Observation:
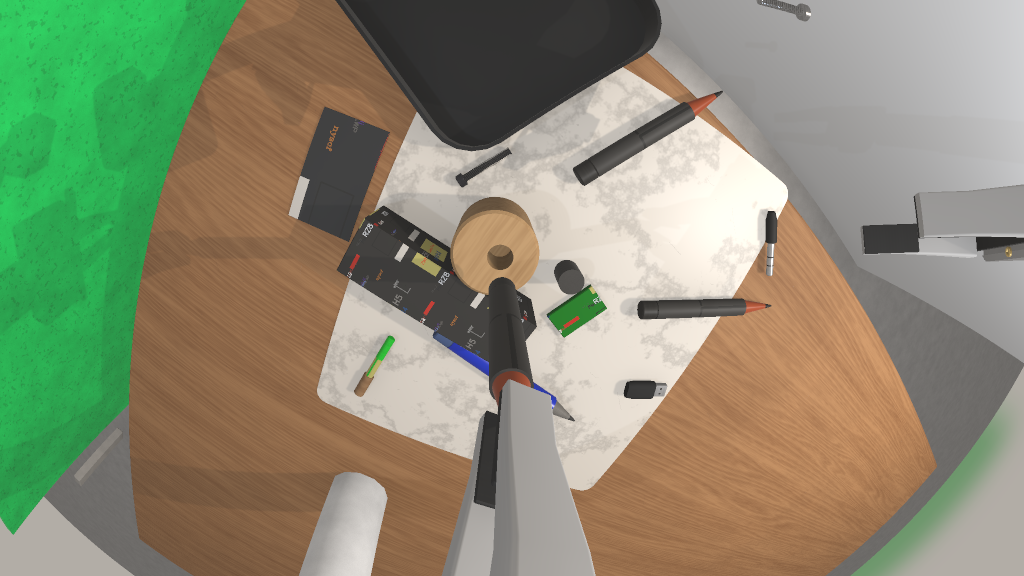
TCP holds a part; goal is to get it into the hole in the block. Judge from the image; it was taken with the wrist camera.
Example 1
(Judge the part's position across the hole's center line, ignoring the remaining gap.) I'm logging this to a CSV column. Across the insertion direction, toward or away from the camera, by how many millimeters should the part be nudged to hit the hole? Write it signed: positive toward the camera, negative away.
11.3
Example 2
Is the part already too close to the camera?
No
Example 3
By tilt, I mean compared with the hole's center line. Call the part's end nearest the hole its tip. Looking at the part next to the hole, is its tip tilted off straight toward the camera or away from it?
Its tip is tilted off away from the camera.
